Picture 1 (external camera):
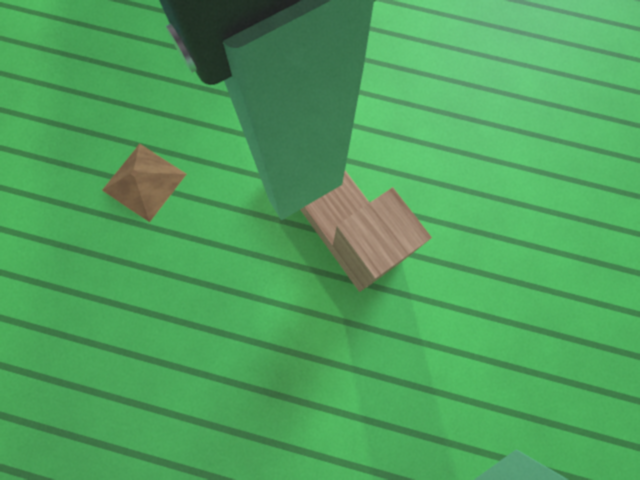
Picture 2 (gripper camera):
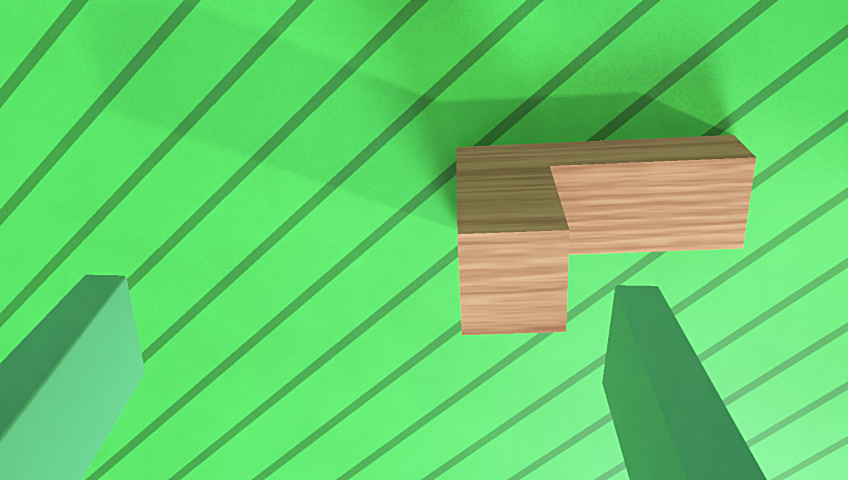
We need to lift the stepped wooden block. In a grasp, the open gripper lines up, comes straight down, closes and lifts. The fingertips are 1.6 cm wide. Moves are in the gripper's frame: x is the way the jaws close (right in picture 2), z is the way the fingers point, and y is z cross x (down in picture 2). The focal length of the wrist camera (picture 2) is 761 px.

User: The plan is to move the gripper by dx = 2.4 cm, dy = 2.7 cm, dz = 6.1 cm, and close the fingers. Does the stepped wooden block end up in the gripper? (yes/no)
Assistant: yes
